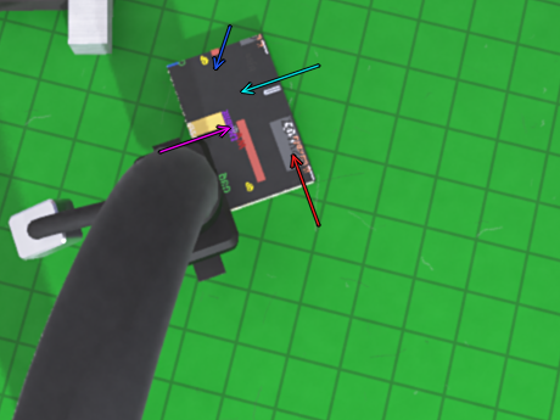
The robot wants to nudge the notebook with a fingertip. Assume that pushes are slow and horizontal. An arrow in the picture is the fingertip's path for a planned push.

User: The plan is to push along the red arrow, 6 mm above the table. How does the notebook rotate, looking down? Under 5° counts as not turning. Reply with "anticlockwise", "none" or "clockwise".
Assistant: anticlockwise
